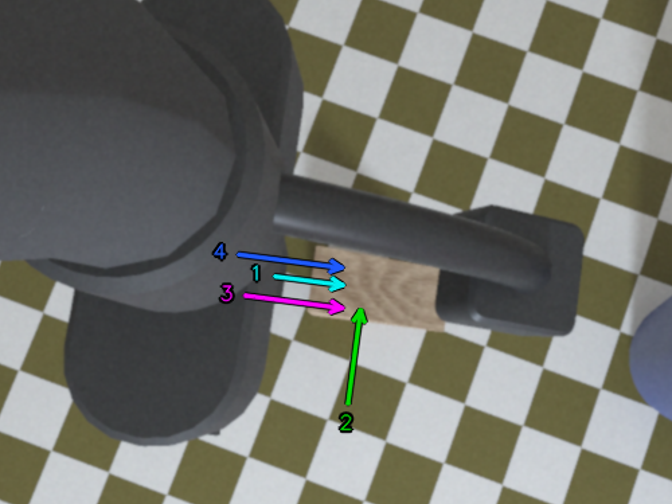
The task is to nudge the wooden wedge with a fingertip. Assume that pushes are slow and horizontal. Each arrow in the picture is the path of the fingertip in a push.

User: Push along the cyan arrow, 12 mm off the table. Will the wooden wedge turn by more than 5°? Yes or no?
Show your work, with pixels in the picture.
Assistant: The push goes from (275, 276) to (342, 285).
In the picture, it goes mostly right.
The center of mass is at (364, 288).
The push's line passes through the center of mass.
Pushing right, through the center of mass, slides it with almost no turn.
Answer: No
